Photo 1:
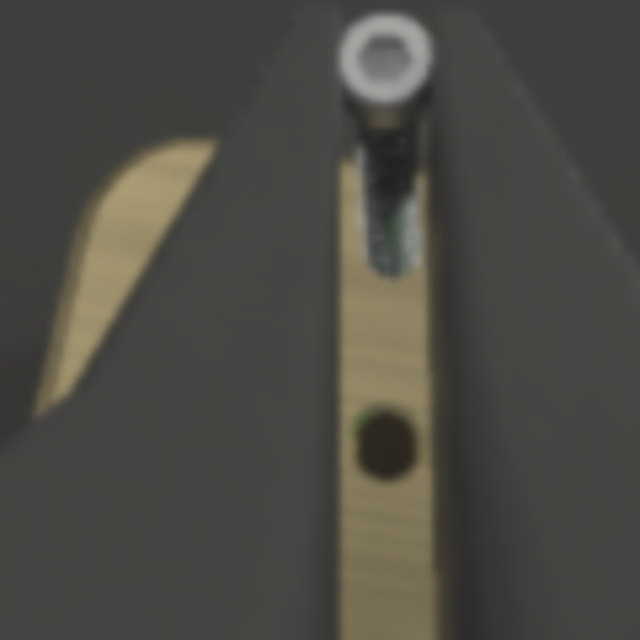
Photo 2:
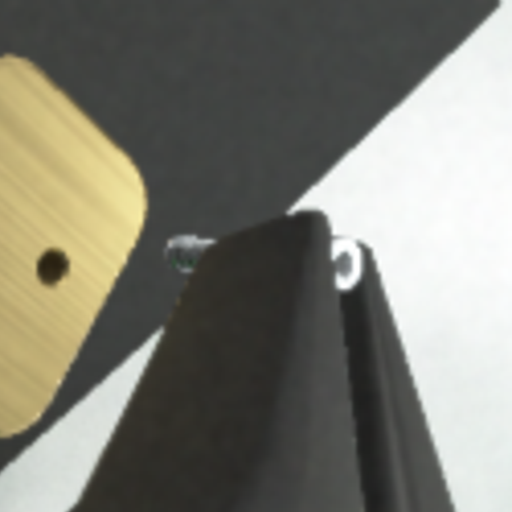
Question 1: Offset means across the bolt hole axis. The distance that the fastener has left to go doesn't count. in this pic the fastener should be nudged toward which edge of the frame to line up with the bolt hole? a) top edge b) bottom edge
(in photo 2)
b
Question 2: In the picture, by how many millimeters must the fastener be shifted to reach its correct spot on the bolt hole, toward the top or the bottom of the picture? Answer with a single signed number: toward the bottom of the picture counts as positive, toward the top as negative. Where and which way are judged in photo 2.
+2.8 mm
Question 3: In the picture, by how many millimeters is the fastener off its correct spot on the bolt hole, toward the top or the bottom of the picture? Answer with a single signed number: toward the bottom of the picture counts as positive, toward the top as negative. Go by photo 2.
-2.8 mm
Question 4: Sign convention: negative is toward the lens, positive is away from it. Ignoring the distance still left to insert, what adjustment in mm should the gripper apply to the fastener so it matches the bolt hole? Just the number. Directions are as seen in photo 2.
-1.1
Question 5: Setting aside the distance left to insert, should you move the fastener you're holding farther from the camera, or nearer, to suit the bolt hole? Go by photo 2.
Nearer
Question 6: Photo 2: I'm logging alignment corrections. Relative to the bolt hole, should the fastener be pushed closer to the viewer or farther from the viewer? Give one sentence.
It should be pushed closer to the viewer.
